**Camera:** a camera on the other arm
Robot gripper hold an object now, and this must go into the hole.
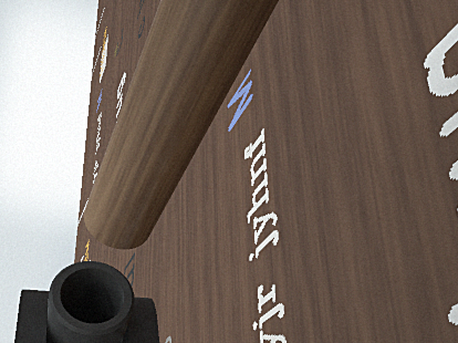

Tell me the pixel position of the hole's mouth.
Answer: (92, 295)

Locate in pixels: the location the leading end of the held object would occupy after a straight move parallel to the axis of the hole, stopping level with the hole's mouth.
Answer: (101, 286)

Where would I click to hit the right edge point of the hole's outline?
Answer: (123, 301)

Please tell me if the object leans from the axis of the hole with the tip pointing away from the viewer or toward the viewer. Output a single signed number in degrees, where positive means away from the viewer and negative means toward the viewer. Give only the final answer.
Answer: -3.5

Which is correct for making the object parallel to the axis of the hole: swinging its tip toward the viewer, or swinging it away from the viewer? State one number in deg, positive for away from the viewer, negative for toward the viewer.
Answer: 3.5

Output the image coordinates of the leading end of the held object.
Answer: (116, 224)

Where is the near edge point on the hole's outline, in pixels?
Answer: (86, 322)

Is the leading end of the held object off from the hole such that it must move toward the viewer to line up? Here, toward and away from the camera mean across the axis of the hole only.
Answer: Yes

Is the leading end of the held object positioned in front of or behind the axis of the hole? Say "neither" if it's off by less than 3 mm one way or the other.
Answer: neither

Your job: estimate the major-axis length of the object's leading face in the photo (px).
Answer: 58

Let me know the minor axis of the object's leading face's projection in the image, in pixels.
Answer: 43

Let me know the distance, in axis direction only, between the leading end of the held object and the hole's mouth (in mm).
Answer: 12

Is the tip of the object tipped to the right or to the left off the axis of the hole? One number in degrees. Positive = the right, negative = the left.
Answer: -8.1

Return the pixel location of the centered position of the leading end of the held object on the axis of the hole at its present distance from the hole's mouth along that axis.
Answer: (104, 234)

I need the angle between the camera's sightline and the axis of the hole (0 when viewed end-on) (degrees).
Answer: 31.1

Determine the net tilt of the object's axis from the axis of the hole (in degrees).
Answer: 8.8
